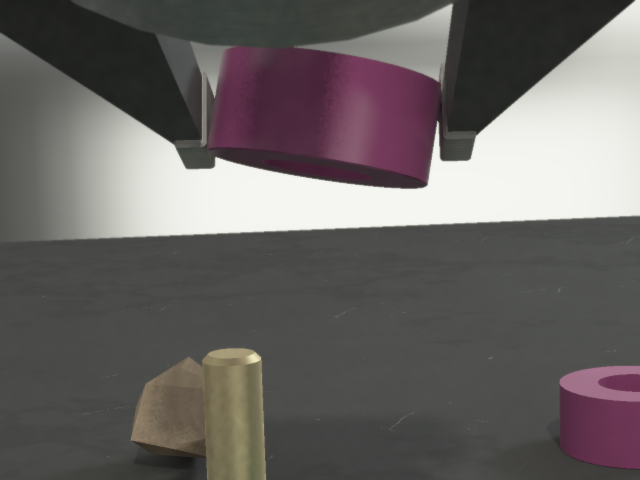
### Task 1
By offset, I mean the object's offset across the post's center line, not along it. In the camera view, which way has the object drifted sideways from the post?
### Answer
To the right
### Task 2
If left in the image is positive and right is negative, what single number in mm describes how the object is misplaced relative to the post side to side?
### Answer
-16.0 mm
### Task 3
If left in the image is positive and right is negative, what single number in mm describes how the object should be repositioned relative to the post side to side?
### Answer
+16.0 mm
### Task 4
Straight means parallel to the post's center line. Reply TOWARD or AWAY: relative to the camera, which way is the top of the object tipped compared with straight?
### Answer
AWAY
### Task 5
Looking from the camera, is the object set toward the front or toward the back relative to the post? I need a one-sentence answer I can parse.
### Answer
It is set toward the back.
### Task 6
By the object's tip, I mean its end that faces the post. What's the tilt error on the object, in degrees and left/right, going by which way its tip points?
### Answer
11° left
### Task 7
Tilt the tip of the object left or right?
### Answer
Right
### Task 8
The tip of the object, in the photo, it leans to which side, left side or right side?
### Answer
left
